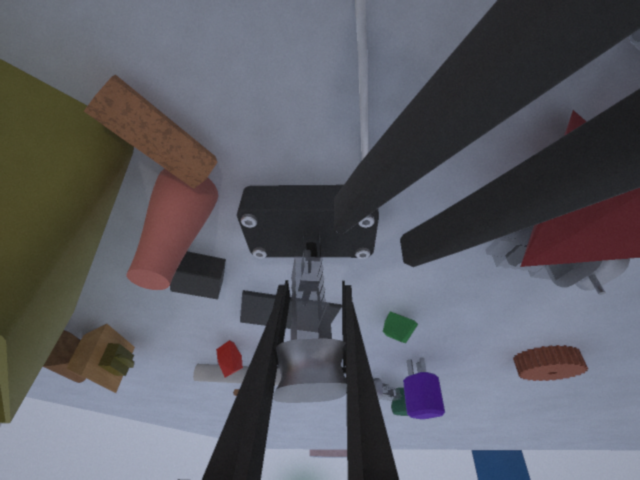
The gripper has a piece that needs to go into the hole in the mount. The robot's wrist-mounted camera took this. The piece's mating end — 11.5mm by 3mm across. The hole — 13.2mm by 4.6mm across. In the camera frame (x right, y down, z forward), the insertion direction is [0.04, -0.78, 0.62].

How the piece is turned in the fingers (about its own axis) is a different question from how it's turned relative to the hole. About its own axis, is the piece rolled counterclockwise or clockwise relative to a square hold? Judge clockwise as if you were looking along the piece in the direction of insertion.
clockwise
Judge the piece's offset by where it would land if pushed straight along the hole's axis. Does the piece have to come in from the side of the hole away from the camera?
No
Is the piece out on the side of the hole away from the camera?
No
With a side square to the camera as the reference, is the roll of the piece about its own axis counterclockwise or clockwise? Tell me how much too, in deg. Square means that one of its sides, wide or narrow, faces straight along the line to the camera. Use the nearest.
8° clockwise
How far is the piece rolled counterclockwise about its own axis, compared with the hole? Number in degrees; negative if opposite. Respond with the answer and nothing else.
-12
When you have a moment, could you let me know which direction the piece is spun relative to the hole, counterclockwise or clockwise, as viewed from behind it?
Clockwise
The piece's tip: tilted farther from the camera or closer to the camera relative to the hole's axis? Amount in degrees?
1° closer
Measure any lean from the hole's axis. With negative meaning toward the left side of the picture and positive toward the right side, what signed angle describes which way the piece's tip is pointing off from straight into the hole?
-6°
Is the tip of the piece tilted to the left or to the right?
The tip is tilted to the left.
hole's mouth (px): x=312, y=251
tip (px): x=305, y=257
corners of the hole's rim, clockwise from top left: x=305, y=242, x=316, y=242, x=317, y=259, x=308, y=259
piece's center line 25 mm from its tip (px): x=308, y=311
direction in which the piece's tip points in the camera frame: [-0.06, -0.80, 0.60]
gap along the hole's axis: 6 mm
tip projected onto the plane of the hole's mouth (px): x=306, y=246
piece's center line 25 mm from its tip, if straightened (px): x=301, y=310
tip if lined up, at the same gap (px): x=311, y=261
